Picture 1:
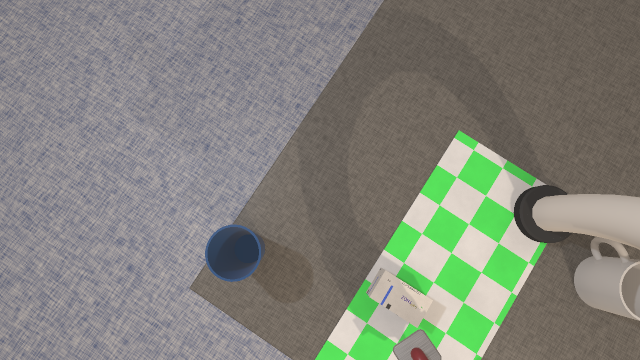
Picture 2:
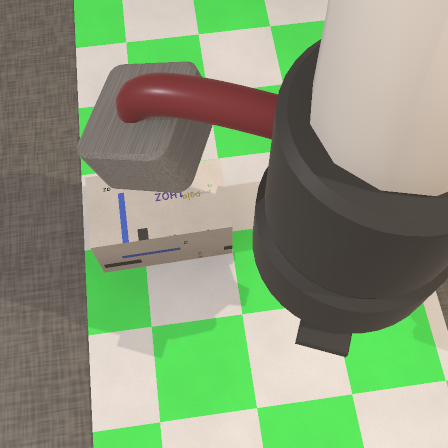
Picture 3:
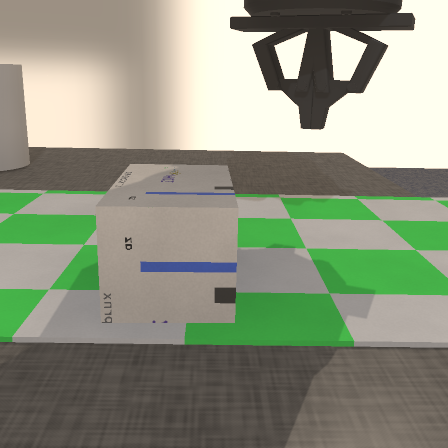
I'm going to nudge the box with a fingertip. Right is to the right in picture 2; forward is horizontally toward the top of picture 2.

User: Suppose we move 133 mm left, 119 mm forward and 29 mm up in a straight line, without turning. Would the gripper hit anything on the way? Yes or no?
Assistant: No
